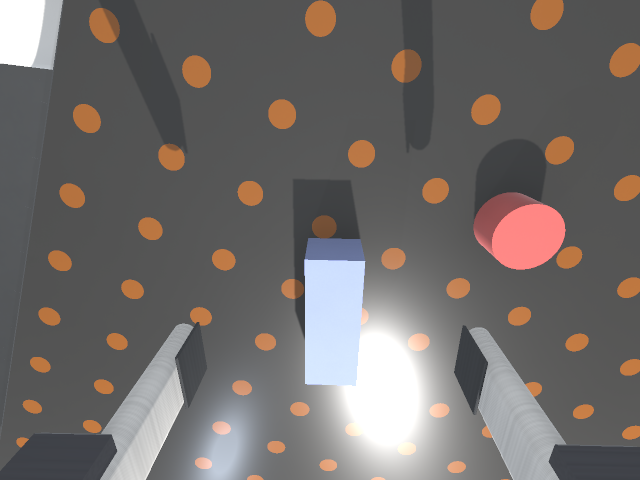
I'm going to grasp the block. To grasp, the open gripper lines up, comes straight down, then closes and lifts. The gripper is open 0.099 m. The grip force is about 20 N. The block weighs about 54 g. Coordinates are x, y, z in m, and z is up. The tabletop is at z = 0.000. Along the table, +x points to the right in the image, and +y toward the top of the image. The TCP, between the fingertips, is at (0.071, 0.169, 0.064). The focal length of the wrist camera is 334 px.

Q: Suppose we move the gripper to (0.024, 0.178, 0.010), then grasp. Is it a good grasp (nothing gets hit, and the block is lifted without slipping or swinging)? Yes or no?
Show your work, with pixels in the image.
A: Open fingertips: (151, 262) and (335, 263)
Their height above the table: 0.010 m
Way in: a finger hits the block at (335, 299).
Answer: No

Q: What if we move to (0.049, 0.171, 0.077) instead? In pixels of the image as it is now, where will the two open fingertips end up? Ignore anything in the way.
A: (130, 363) and (408, 368)

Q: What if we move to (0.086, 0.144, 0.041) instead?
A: (258, 356) and (464, 359)
